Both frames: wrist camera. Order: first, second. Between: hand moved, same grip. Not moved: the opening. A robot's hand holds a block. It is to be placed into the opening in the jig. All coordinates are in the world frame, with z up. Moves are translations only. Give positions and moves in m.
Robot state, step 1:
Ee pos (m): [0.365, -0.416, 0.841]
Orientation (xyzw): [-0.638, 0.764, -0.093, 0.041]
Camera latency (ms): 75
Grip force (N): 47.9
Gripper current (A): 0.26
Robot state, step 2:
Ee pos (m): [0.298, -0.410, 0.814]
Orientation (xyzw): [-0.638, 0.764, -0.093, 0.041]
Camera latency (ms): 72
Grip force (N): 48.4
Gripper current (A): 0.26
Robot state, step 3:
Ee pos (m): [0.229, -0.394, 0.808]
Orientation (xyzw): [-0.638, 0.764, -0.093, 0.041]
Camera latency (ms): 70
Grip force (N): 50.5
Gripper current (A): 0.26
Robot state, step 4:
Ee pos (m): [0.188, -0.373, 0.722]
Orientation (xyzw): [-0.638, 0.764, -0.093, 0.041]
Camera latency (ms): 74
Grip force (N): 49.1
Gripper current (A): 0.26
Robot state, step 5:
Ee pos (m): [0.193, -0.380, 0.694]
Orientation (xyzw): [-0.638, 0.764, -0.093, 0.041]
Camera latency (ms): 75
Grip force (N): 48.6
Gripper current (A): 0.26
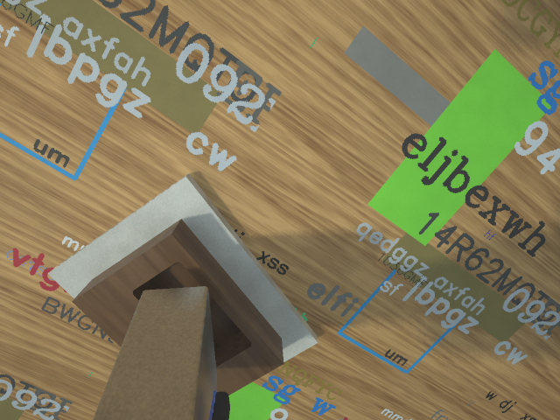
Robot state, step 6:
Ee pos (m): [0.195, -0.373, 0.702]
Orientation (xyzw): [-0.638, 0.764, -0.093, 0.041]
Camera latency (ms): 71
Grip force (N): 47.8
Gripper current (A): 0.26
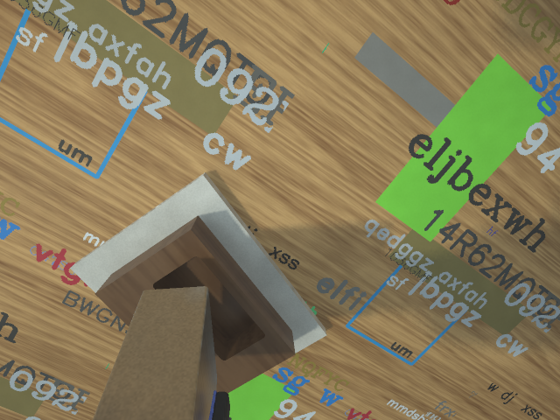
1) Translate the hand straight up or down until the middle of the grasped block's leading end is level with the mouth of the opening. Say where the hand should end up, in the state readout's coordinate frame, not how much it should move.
[0.195, -0.373, 0.685]
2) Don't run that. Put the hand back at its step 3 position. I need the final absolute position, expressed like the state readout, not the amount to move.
[0.229, -0.394, 0.808]
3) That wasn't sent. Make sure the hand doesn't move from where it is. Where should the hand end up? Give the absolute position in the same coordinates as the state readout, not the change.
[0.195, -0.373, 0.702]
